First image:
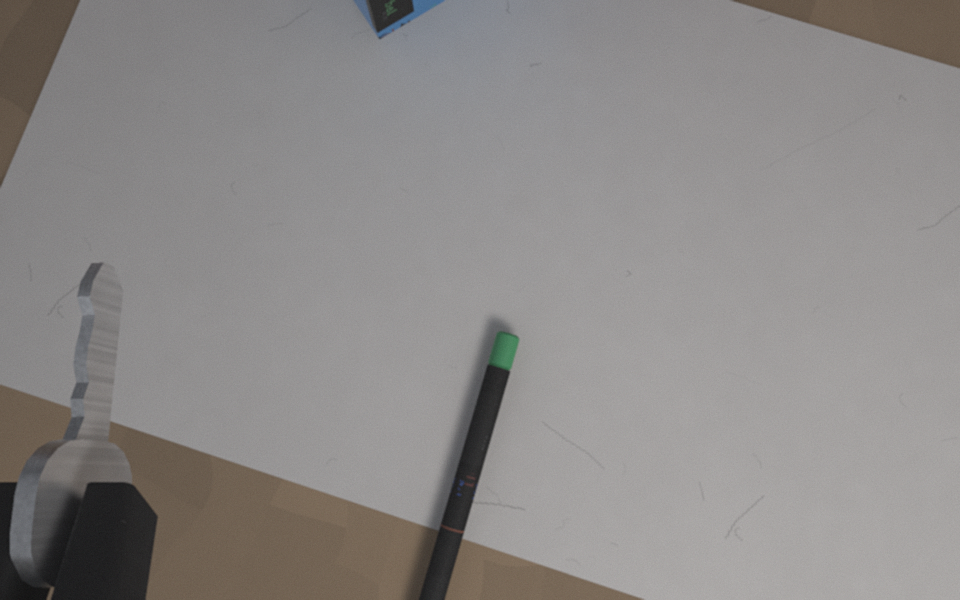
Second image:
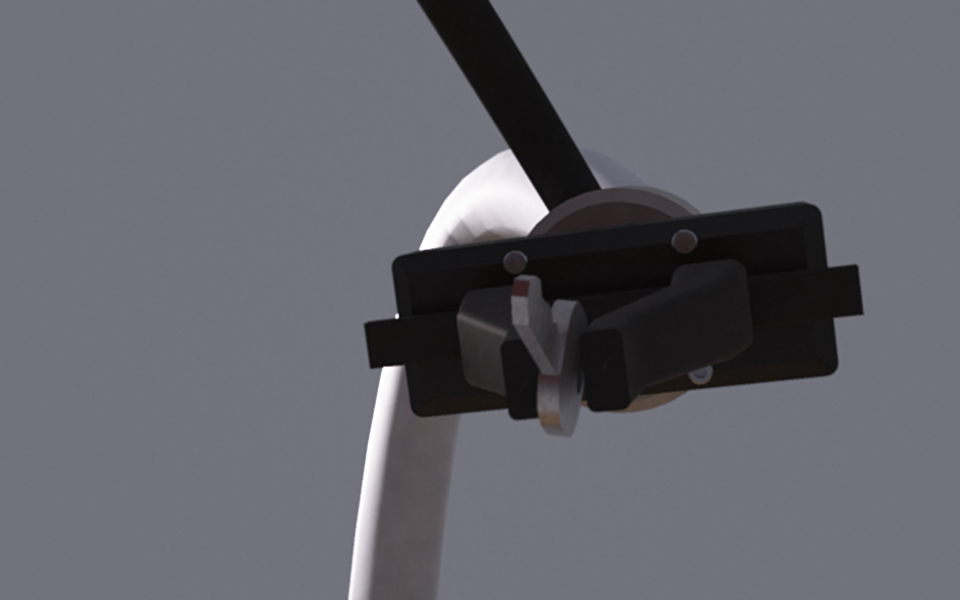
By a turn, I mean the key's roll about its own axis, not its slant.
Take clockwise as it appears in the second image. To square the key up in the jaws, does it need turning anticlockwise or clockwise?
Anticlockwise
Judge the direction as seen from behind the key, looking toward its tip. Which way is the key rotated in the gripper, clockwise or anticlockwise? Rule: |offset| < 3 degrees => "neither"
Anticlockwise
